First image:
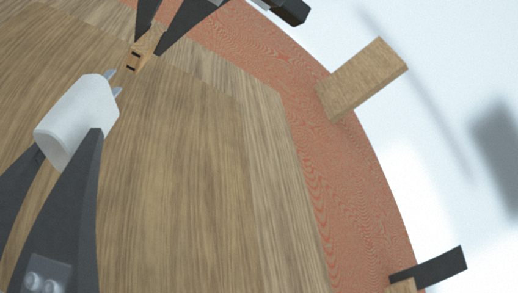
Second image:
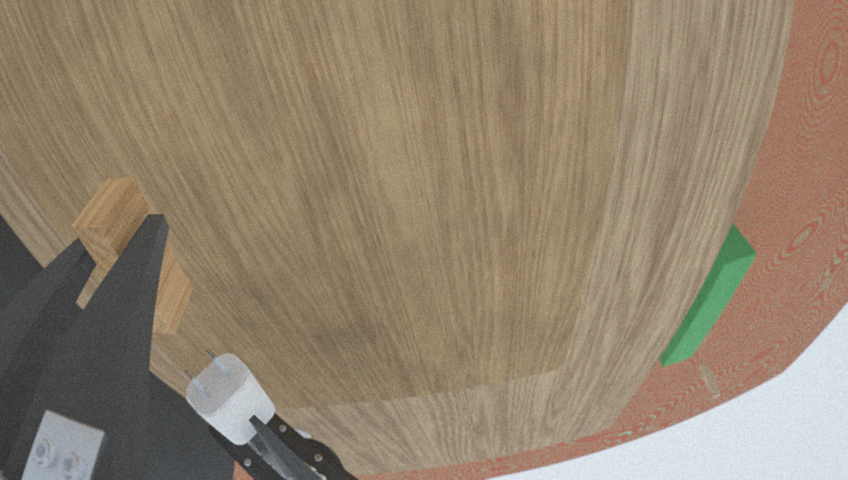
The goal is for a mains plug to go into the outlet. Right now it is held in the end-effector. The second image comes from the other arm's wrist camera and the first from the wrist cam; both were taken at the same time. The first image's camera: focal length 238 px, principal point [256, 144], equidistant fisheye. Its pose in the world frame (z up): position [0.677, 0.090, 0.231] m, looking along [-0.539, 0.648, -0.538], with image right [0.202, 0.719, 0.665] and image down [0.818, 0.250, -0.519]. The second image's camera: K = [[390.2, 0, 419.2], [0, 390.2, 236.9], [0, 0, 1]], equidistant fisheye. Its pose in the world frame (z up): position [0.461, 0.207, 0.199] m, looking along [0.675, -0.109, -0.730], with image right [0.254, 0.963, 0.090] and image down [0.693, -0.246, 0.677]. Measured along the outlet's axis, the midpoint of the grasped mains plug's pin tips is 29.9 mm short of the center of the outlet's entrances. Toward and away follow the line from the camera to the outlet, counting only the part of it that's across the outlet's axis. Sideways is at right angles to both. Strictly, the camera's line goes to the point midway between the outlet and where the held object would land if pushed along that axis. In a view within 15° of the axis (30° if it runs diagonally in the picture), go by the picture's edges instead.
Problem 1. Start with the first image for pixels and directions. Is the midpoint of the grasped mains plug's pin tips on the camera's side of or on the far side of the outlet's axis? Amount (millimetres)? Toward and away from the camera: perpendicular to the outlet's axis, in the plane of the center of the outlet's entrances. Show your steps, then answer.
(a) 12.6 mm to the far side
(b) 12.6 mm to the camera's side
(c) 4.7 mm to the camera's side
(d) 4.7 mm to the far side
The first image: leading end at [115, 79], outlet at [133, 61]
The second image: leading end at [200, 363], outlet at [170, 309]
Let g be the gap along the axis, d the offset away from the first image's camera, and s the offset to the right in the first image
s ≈ -1.6 mm
In the first image it looks 14.9 mm out along the axis: 0.62 g + 0.78 d + 0.01 s = 14.9
In the second image it looks 23.8 mm out along the axis: 0.73 g - 0.56 d + 0.4 s = 23.8
Solving: g = 29.9 mm, d = -4.7 mm
Final answer: c
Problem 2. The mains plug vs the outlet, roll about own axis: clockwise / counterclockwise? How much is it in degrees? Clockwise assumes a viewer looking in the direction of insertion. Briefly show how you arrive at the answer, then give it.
Across its leading end, its midline runs from [112, 68] to [118, 88]
Matched to the outlet, that would run from [118, 70] to [113, 87]
So it's rolled about 35° counterclockwise
Final answer: counterclockwise, 35°
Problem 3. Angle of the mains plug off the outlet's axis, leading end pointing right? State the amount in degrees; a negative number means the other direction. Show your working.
Leading end at [115, 79]
50 mm back along its center line: [69, 137]
If it were straight, that would be at [72, 138]
The difference has a component of 3.5 px left
At about 2.0 px/mm, that's 3.5 / 2.0 = 1.8 mm
Its back end leans asin(1.8 / 50) = 2° that way, so its leading end points right
Final answer: 2
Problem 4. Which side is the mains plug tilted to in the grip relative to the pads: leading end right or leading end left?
right
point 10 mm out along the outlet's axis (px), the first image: [127, 68]
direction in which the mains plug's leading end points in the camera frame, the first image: [0.06, -0.72, 0.69]
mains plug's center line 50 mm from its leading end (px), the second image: [239, 409]
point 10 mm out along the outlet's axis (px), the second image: [182, 325]
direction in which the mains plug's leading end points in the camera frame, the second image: [0.06, -0.71, -0.70]
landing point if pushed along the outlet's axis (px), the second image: [165, 321]
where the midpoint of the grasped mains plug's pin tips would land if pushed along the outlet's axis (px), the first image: [135, 56]
